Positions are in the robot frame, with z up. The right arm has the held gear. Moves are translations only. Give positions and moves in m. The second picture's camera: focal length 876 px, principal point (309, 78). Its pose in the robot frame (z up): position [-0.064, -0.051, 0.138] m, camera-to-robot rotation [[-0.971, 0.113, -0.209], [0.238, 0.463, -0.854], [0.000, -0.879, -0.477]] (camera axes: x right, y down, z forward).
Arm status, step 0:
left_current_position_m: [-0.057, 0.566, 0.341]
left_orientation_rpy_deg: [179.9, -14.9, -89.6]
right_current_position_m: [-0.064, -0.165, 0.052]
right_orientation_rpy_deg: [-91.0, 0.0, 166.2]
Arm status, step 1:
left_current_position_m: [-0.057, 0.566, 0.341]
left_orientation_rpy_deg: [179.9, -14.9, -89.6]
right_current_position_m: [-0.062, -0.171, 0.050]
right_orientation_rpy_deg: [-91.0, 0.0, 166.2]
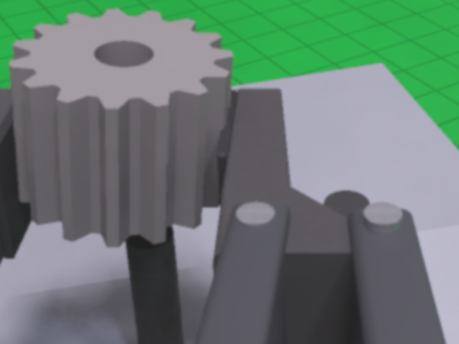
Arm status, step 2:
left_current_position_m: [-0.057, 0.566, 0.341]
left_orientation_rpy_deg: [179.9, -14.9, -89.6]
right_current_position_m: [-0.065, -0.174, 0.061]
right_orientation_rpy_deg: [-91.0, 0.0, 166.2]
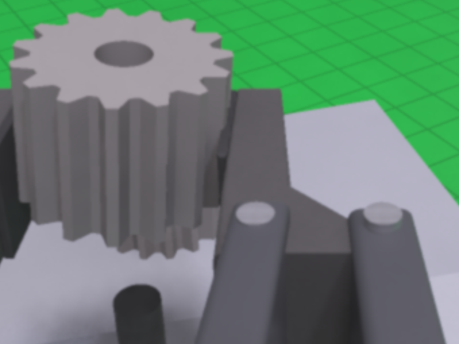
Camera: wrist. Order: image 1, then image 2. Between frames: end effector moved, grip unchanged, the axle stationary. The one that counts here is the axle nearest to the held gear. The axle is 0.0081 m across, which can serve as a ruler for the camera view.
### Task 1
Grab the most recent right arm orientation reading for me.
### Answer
[-91.0, 0.0, 166.2]
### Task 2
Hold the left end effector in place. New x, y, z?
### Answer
[-0.057, 0.566, 0.341]
